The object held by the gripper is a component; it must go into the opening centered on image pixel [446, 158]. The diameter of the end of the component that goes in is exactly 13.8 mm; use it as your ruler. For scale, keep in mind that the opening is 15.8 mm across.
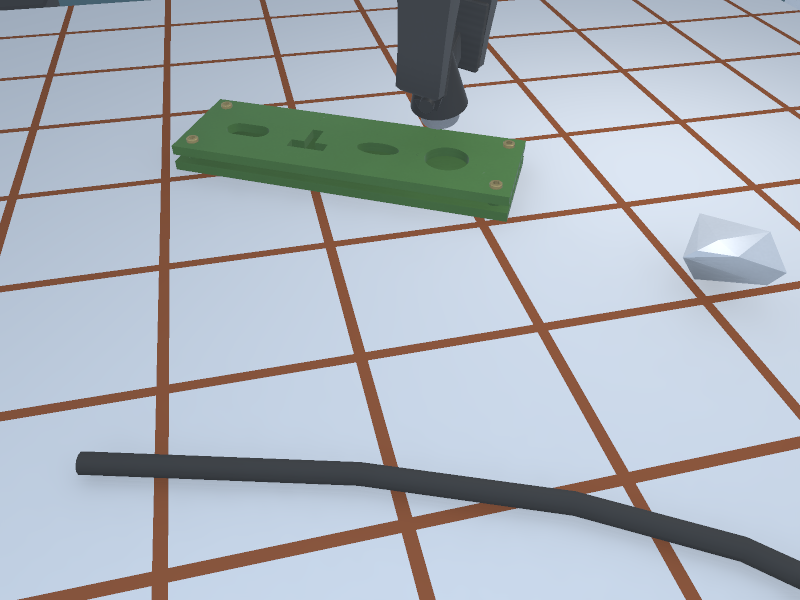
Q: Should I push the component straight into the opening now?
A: No. Tilt the component's tail end 5.5° right and 8.7° farther from the camera, pivoting on its leading end. Shift the component 3 mm right and 14 mm closer to the camera. Then slide it straight in.
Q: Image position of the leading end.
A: (440, 118)
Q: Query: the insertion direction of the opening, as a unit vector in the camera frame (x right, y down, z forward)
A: [-0.01, 0.75, 0.66]
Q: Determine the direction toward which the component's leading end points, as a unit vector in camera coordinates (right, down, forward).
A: [0.10, 0.65, 0.75]
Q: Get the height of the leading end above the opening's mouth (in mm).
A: 8 mm
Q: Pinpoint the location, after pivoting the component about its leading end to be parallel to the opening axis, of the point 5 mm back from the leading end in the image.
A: (440, 105)
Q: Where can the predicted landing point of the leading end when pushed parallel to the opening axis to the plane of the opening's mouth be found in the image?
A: (439, 139)
